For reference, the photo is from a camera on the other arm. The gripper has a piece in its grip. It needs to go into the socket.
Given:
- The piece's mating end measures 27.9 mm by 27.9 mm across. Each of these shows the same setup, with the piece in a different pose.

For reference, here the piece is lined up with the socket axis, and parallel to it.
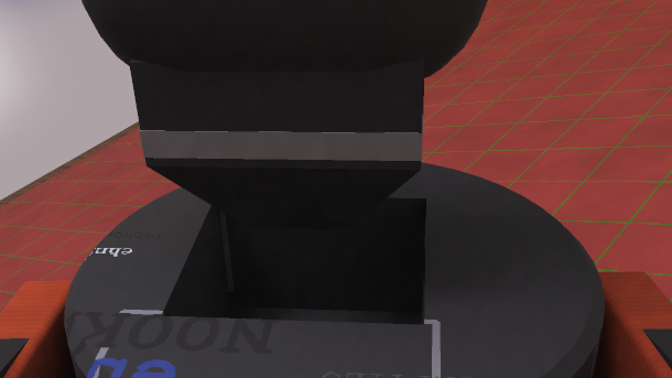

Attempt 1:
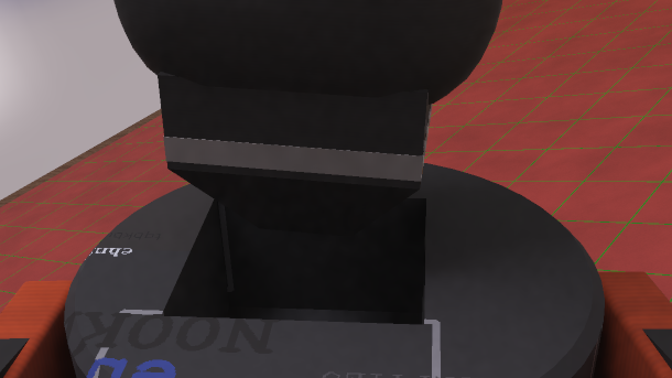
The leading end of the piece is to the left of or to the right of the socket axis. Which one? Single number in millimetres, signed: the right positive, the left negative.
1
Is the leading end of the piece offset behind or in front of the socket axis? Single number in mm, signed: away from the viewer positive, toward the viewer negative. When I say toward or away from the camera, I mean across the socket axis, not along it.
6
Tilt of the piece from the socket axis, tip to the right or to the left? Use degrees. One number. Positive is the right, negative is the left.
-2
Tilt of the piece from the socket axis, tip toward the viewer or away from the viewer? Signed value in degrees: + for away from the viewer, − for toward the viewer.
1
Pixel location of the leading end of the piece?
(313, 210)

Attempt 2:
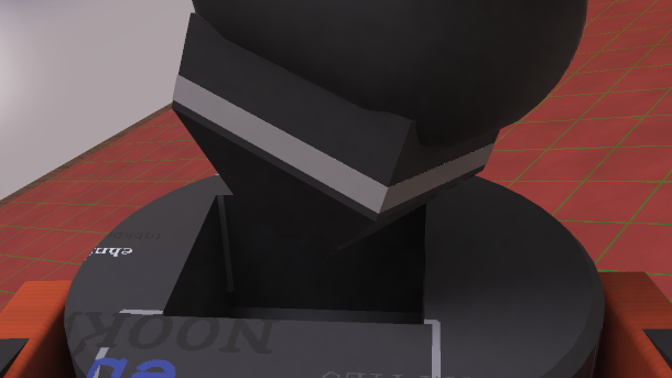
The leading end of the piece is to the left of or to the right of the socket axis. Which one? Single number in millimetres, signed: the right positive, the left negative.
1
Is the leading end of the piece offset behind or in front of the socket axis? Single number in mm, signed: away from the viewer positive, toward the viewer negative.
2
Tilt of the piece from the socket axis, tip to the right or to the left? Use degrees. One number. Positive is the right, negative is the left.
-18
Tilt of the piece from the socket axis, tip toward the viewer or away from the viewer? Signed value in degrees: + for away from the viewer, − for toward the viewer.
-2
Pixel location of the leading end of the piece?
(310, 224)

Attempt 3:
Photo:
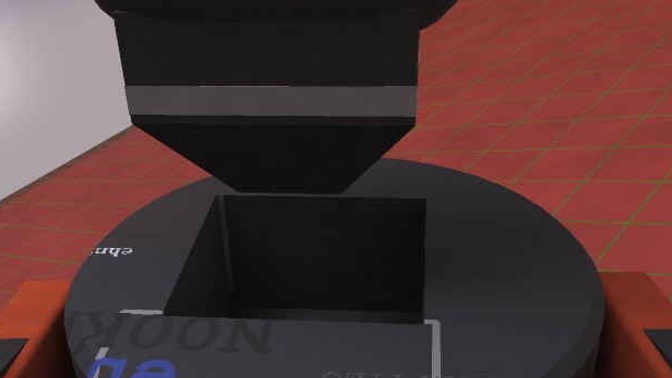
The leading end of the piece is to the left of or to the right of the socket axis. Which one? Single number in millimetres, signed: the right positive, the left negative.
-1
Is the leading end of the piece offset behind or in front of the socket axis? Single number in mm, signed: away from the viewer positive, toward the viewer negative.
0
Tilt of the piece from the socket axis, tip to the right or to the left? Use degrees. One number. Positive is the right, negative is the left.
0
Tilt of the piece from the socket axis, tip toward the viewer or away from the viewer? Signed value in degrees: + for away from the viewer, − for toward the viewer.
0
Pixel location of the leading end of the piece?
(296, 170)
